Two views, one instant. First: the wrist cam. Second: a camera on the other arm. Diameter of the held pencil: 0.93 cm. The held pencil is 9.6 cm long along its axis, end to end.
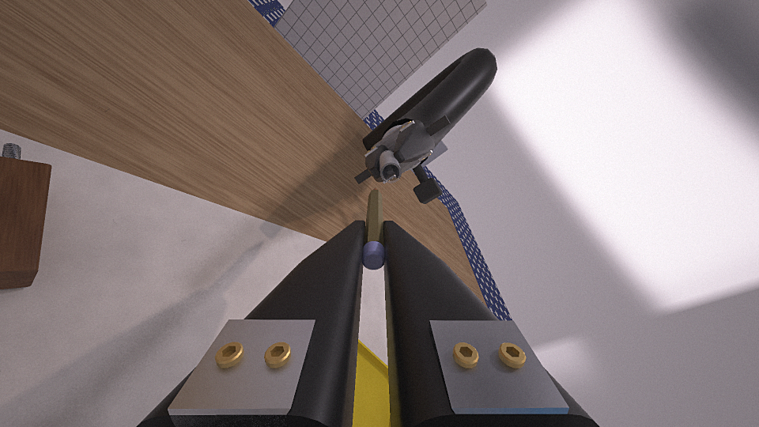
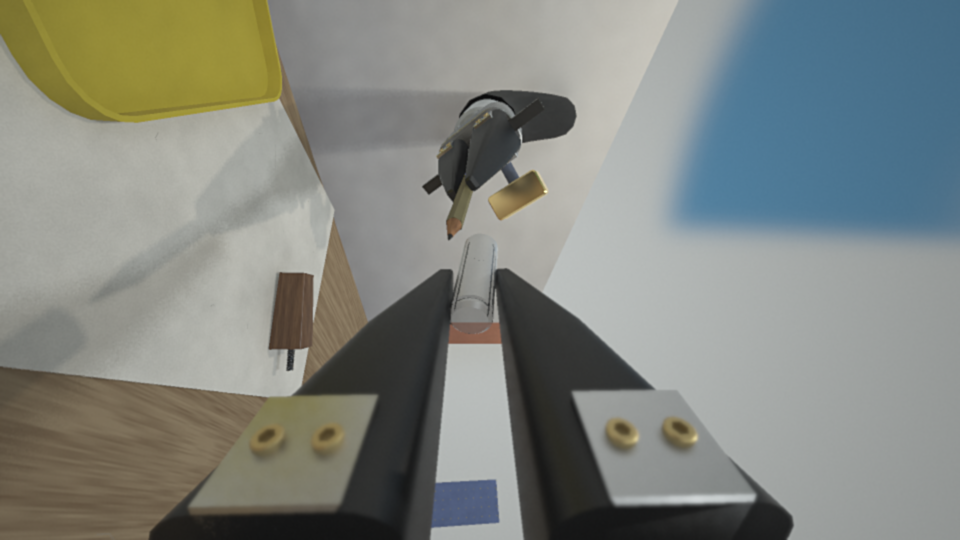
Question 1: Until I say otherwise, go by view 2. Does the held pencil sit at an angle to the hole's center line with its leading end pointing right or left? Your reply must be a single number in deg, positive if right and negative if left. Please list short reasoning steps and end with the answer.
Leading end at (448, 239)
50 mm back along its center line: (462, 200)
If it were straight, that would be at (461, 198)
The difference has a component of 1.0 px right
At about 1.67 px/mm, that's 1.0 / 1.67 = 0.6 mm
Its back end leans asin(0.6 / 50) = 1° that way, so its leading end points left
Answer: -1
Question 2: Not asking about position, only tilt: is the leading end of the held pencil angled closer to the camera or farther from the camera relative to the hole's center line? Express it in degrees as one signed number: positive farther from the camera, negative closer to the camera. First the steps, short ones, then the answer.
Leading end at (448, 239)
50 mm back along its center line: (462, 200)
If it were straight, that would be at (461, 198)
The difference has a component of 1.6 px farther from the camera
At about 1.55 px/mm, that's 1.6 / 1.55 = 1.0 mm
Its back end leans asin(1.0 / 50) = 1° that way, so its leading end points closer to the camera
Answer: -1
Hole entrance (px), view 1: (390, 173)
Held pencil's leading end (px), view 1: (375, 188)
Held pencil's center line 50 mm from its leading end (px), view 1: (374, 215)
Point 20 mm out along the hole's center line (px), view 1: (392, 181)
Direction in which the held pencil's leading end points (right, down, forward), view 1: [-0.01, -0.40, 0.92]
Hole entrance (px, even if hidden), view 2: (480, 248)
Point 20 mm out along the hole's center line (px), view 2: (483, 228)
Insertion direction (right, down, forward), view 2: [-0.08, 0.57, -0.81]
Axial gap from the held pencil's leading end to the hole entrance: 3.5 mm
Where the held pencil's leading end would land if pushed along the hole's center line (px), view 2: (447, 243)
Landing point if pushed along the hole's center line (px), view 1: (375, 186)
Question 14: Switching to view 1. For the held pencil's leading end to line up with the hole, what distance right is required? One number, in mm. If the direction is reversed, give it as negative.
12.4
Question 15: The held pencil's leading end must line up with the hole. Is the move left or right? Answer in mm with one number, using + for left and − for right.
-12.4
